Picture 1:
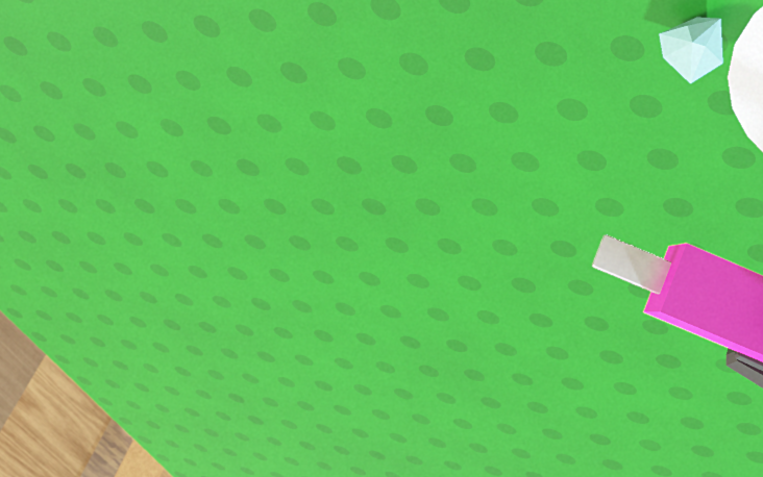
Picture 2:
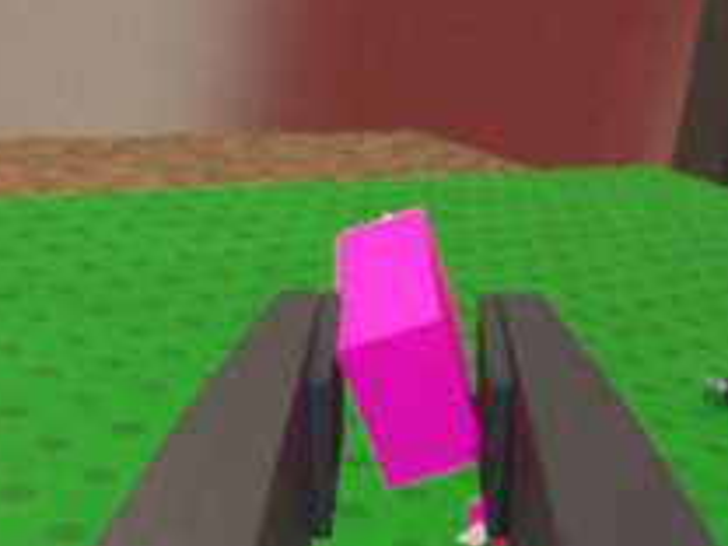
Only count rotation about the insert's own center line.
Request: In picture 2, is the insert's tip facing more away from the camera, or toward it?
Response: Away

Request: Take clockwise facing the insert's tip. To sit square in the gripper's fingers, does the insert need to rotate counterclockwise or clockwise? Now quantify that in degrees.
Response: 18° counterclockwise
